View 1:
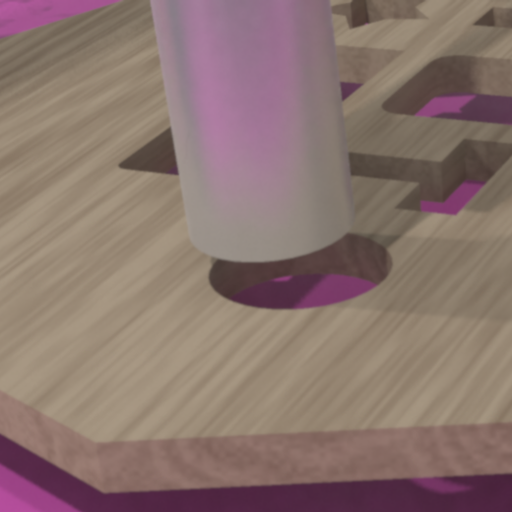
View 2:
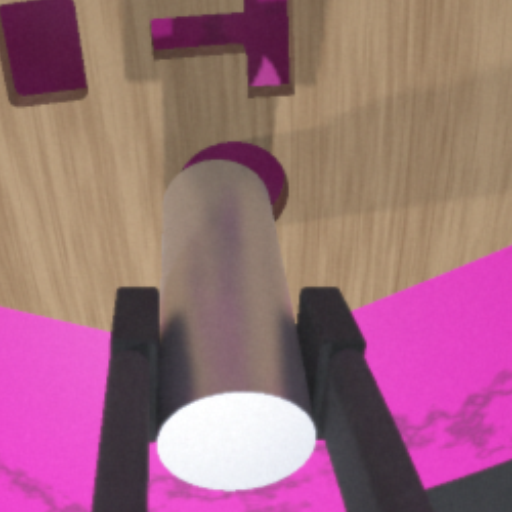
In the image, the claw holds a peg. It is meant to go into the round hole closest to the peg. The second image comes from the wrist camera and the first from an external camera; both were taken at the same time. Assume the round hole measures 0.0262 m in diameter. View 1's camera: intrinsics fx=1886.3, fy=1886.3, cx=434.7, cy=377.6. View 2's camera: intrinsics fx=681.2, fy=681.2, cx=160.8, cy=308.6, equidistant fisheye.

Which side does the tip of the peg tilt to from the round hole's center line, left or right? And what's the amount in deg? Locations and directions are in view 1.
2° right

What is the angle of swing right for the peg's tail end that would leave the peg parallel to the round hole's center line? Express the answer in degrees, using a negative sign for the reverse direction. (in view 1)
2

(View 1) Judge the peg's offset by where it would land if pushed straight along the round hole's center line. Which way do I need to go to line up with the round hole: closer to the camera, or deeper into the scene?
Closer to the camera.

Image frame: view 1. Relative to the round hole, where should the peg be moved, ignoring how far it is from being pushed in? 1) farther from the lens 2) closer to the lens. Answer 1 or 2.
2

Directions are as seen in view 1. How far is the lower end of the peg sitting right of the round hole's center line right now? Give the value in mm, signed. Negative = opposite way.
-3.4

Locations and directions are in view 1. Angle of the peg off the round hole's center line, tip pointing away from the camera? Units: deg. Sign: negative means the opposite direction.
1
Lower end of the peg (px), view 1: (272, 224)
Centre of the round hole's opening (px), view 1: (300, 268)
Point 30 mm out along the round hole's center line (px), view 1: (281, 66)
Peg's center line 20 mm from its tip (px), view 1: (253, 91)
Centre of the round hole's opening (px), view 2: (232, 193)
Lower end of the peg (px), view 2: (216, 206)
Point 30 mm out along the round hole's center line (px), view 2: (245, 269)
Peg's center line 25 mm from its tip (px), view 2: (223, 276)
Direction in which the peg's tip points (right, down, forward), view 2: [0.01, -0.66, 0.76]
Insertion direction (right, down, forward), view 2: [0.00, -0.63, 0.78]
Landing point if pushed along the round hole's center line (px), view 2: (214, 193)
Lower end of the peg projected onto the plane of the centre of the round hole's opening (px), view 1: (276, 263)

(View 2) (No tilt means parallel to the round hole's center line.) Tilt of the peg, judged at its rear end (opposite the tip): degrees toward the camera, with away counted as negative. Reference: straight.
-2°
